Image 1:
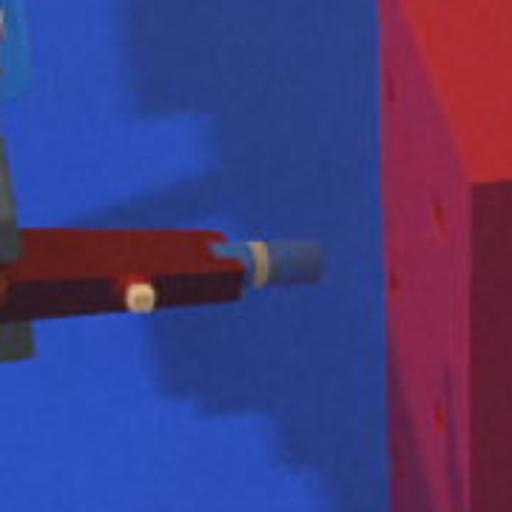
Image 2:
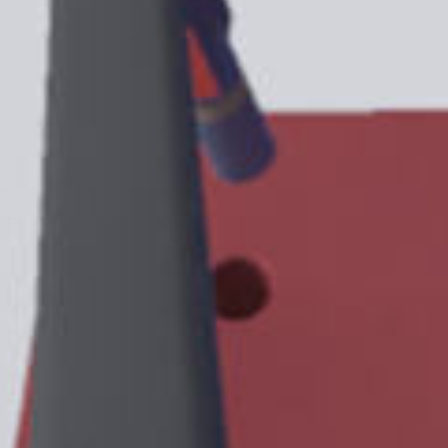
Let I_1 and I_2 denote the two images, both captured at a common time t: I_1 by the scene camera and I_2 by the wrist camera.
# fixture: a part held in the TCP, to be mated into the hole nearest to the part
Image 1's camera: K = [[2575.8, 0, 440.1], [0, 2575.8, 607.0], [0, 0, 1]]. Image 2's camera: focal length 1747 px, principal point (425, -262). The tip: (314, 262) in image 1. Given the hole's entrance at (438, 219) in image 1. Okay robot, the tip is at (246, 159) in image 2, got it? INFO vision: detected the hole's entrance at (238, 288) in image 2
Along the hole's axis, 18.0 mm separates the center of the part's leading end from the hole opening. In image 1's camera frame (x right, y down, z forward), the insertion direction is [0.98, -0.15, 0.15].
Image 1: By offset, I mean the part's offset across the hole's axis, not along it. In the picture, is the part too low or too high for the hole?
It's too low in the picture.

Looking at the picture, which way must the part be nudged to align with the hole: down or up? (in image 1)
Up

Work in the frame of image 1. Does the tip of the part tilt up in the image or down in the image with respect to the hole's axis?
down

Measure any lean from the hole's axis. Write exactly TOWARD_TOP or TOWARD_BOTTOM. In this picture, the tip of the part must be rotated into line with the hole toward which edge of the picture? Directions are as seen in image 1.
TOWARD_TOP

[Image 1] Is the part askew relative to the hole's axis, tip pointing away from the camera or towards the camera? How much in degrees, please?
19 deg away

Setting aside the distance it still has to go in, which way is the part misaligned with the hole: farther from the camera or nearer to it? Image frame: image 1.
Nearer

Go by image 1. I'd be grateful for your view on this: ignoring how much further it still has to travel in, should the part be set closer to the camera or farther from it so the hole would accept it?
farther
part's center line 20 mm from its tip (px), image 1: (178, 267)
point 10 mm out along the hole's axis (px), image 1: (366, 228)
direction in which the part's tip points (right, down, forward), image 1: [0.87, -0.10, 0.48]
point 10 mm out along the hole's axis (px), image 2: (229, 237)
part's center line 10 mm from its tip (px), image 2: (209, 80)
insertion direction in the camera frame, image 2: [0.00, 0.69, 0.72]
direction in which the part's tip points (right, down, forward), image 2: [0.26, 0.81, 0.53]
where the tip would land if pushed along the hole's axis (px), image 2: (260, 254)
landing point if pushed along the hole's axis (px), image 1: (443, 245)

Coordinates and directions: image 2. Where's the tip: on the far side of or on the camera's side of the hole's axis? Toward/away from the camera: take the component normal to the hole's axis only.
far side
